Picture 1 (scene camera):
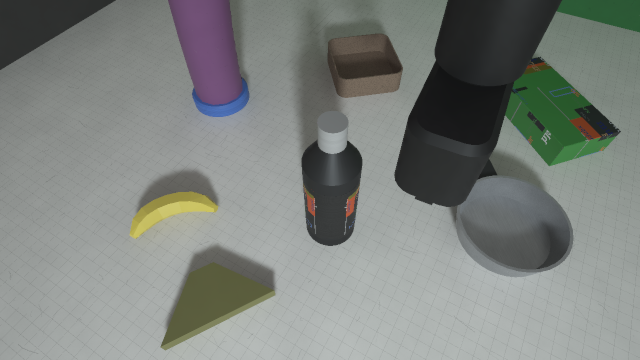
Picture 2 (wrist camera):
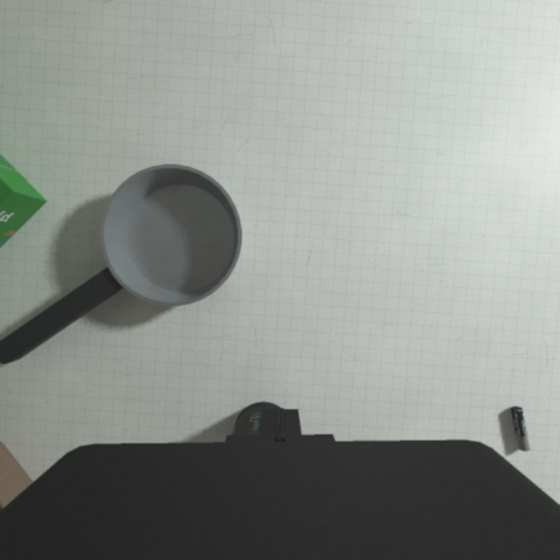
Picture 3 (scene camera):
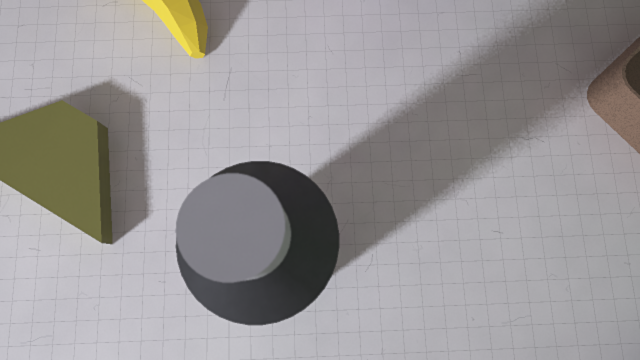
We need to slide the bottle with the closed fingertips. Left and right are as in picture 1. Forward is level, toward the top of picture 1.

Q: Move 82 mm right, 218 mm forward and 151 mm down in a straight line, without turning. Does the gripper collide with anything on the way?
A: No
